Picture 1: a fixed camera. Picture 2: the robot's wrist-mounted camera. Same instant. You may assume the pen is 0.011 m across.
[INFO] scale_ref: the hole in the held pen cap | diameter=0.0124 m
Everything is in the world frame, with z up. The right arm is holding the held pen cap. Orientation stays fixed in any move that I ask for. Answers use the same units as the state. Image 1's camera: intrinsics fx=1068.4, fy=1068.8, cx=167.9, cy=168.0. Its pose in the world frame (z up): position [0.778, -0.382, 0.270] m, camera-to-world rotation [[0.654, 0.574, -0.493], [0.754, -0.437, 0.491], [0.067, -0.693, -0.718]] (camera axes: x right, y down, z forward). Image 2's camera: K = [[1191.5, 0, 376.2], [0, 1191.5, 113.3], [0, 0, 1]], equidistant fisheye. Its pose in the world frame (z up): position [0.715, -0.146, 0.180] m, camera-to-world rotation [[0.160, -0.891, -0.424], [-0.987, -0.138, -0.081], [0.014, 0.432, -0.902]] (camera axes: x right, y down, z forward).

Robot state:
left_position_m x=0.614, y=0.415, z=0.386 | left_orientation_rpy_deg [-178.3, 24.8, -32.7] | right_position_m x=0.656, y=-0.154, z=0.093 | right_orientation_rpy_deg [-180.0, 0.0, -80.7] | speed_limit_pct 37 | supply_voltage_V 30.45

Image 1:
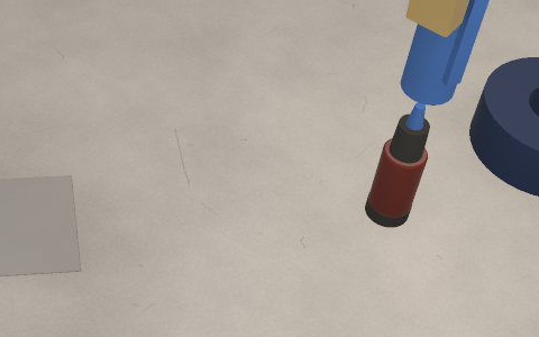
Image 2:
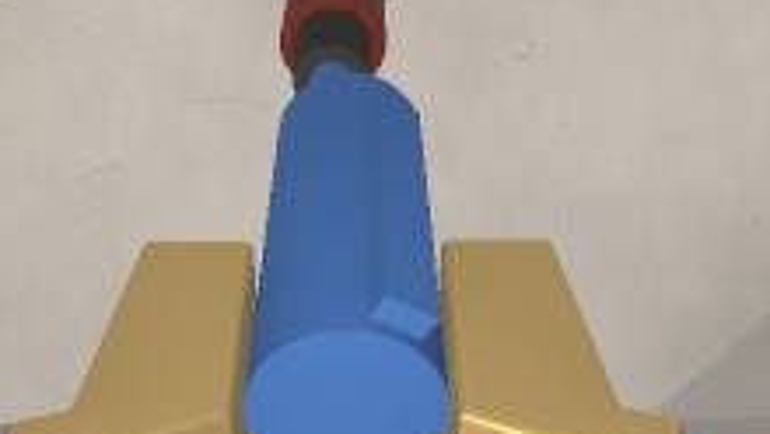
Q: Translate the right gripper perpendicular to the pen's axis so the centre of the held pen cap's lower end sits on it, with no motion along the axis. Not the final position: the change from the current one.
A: x=-0.001, y=0.002, z=0.000

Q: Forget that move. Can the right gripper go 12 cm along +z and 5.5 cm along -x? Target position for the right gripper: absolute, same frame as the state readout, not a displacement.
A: x=0.601, y=-0.154, z=0.213
